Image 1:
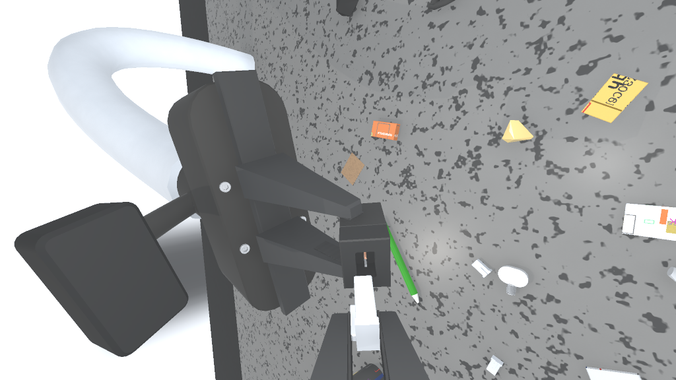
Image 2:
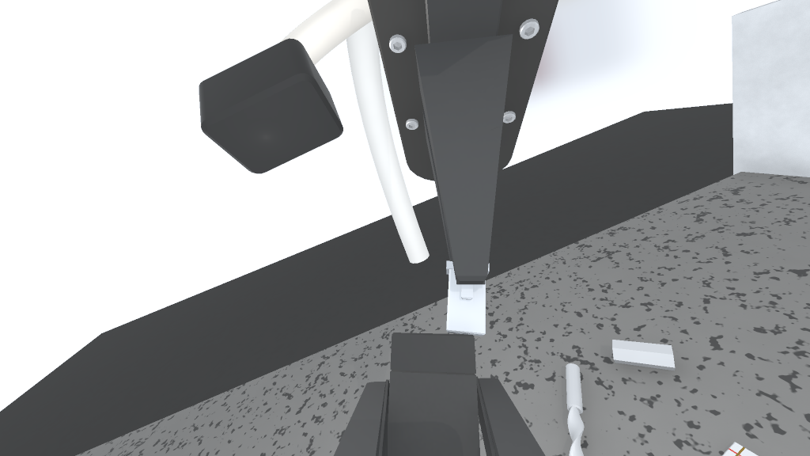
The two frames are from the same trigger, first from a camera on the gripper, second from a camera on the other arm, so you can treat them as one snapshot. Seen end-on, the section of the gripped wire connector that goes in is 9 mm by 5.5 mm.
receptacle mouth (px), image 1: (365, 265)
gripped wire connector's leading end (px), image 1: (363, 285)
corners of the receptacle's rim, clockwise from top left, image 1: (354, 252), (375, 251), (376, 277), (356, 278)
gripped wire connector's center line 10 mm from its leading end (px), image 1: (365, 314)
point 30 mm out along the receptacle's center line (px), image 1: (376, 367)
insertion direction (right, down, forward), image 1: [0.03, -0.39, 0.92]
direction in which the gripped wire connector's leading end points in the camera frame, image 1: [0.02, -0.46, 0.89]
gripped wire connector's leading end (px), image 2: (465, 333)
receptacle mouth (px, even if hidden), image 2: (434, 335)
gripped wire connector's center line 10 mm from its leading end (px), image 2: (466, 291)
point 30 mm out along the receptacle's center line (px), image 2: (433, 223)
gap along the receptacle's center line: 0.5 mm
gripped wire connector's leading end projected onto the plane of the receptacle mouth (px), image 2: (465, 335)
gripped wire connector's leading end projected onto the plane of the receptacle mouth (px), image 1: (363, 284)
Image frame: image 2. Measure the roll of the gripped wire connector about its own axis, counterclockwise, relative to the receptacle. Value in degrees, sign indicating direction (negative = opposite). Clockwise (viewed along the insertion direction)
0
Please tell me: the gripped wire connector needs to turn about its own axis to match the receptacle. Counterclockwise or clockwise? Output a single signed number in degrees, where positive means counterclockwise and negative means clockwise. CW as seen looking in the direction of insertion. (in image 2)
0
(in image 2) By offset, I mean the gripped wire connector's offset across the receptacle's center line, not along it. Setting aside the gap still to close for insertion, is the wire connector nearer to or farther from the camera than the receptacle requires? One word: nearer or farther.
nearer
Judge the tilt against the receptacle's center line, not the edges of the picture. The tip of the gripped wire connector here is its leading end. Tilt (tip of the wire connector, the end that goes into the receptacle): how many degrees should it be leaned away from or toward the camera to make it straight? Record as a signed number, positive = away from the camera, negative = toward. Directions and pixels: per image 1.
4°
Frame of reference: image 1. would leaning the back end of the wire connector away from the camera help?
no
